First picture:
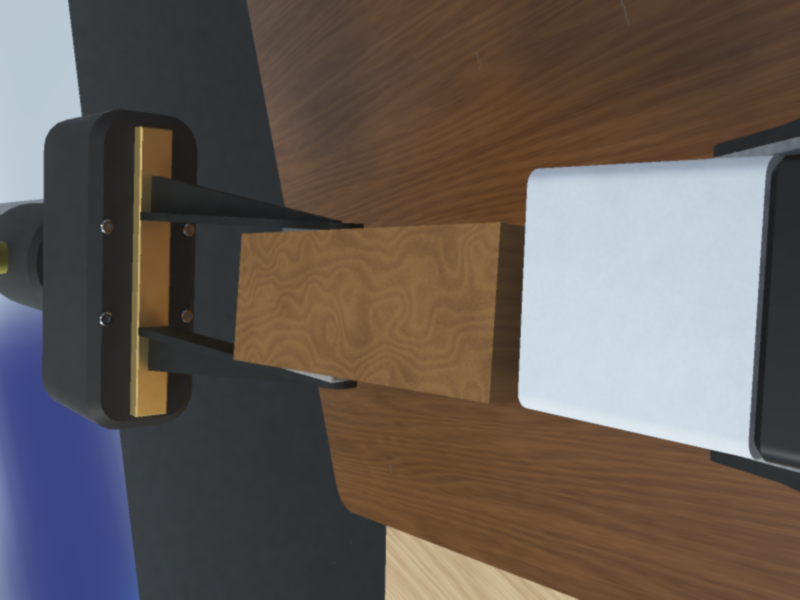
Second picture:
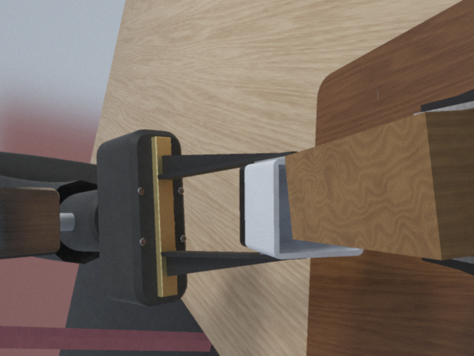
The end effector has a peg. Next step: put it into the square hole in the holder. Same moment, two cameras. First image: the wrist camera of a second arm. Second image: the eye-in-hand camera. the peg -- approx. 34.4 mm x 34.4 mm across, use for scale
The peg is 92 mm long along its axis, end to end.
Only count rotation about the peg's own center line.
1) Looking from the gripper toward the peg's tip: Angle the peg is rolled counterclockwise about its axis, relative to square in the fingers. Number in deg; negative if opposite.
5
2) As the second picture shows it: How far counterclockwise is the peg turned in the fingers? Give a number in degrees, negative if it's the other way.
5
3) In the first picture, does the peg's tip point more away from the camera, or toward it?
Toward
